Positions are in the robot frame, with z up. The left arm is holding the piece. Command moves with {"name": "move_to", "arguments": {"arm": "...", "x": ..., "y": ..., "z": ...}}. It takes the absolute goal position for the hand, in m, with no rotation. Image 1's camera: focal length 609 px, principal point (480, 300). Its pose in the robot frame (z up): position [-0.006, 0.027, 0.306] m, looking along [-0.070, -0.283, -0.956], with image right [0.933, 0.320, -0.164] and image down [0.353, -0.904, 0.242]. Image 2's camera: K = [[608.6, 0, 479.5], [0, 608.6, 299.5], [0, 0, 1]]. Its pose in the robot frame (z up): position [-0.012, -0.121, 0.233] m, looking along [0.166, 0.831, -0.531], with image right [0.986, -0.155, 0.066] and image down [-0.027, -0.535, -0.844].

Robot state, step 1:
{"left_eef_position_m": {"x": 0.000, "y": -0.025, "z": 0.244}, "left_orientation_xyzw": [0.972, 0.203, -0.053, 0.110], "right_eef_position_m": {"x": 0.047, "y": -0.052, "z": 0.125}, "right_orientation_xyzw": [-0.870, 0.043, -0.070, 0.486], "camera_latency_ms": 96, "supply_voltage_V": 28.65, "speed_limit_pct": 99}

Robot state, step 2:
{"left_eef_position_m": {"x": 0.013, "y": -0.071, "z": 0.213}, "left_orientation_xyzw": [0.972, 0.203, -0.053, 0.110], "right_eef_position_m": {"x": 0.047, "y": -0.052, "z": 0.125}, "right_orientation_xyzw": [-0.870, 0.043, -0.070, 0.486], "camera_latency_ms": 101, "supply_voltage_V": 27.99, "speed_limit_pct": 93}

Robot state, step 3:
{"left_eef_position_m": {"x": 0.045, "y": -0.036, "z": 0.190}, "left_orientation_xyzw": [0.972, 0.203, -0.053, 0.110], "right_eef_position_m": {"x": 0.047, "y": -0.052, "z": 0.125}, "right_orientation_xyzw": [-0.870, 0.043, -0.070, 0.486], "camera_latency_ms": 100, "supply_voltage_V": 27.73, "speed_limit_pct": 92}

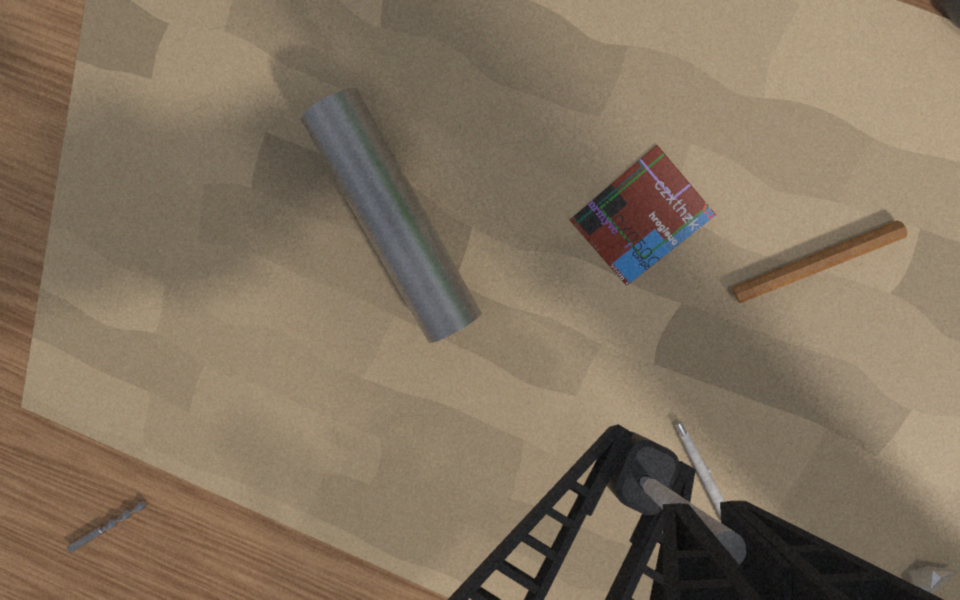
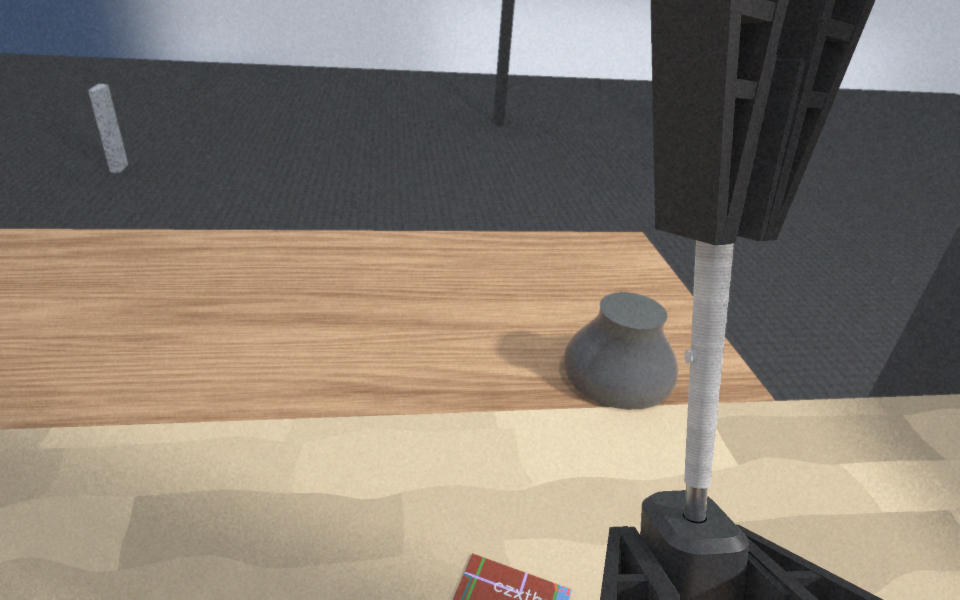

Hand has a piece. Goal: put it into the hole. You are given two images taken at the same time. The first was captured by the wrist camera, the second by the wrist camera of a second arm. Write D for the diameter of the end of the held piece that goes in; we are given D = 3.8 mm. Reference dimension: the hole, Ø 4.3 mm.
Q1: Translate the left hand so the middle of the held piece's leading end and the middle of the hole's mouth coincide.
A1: {"name": "move_to", "arguments": {"arm": "left", "x": 0.045, "y": -0.036, "z": 0.190}}
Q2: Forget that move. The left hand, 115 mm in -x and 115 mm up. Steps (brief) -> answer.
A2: Now at {"x": 0.045, "y": -0.036, "z": 0.190}
Move by {"x": -0.115, "y": 0.000, "z": 0.115}
x: 0.045 - 0.115 = -0.070
y: -0.036 + 0.000 = -0.036
z: 0.190 + 0.115 = 0.305
=> {"name": "move_to", "arguments": {"arm": "left", "x": -0.070, "y": -0.036, "z": 0.305}}
